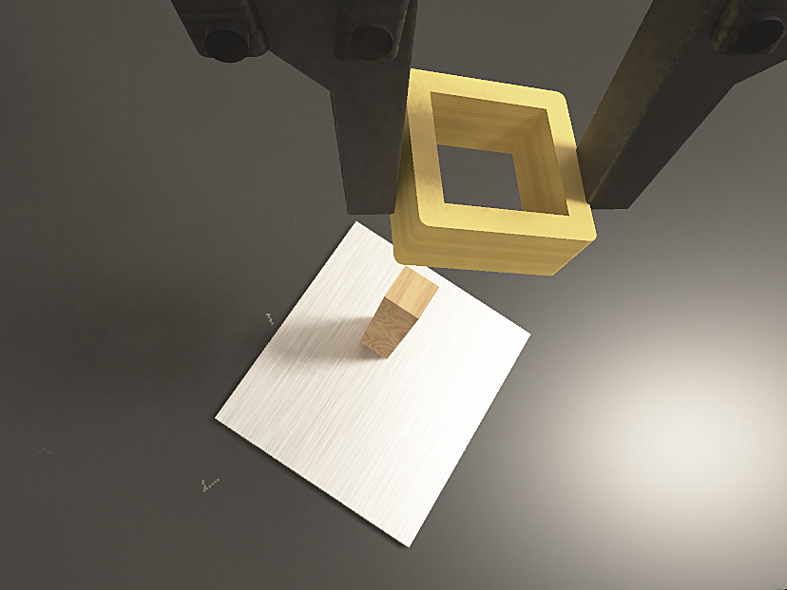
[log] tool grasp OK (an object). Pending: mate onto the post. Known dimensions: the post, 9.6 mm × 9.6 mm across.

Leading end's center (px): (467,196)
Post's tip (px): (412,291)
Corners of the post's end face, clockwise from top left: (405,264), (439,287), (419,319), (384,296)
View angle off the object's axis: 42.2°
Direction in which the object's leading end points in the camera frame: [-0.26, 0.38, 0.89]
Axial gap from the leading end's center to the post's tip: 40 mm
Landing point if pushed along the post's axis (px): (416,275)
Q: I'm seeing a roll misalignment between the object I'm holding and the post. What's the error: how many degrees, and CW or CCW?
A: 34.6° CCW
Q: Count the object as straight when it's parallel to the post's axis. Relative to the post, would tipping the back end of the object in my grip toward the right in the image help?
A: No
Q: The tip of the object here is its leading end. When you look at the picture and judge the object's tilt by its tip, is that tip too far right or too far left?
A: The tip is too far left.
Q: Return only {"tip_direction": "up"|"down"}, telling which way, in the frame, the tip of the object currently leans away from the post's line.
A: {"tip_direction": "down"}
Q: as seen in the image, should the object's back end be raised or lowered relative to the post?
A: it should be lowered.
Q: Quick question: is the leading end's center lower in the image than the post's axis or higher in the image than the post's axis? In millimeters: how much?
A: Higher, 4 mm
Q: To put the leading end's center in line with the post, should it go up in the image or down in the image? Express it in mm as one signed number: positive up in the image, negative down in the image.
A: -4
